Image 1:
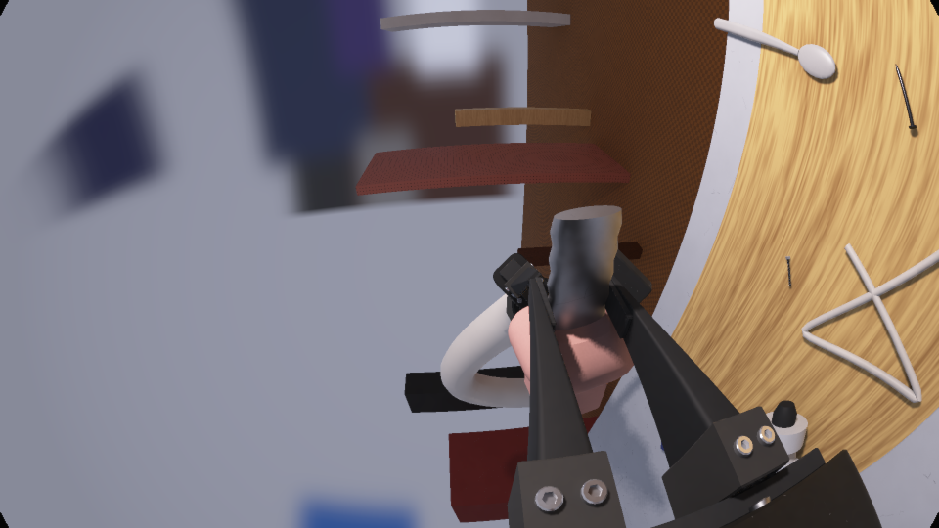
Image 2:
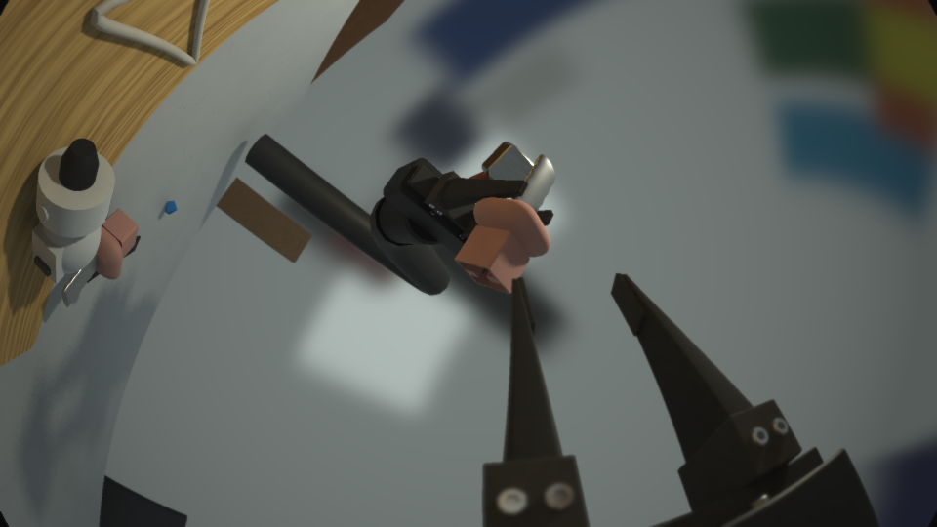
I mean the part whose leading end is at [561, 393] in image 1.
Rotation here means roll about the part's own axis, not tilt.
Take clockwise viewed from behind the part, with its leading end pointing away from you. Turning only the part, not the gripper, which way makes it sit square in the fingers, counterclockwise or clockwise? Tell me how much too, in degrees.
Clockwise, 12°
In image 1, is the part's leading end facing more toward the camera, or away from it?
Away
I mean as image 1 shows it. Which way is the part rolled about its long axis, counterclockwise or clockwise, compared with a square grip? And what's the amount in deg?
Counterclockwise, 12°
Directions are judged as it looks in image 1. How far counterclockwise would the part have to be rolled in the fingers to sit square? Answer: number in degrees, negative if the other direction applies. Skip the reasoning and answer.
-12
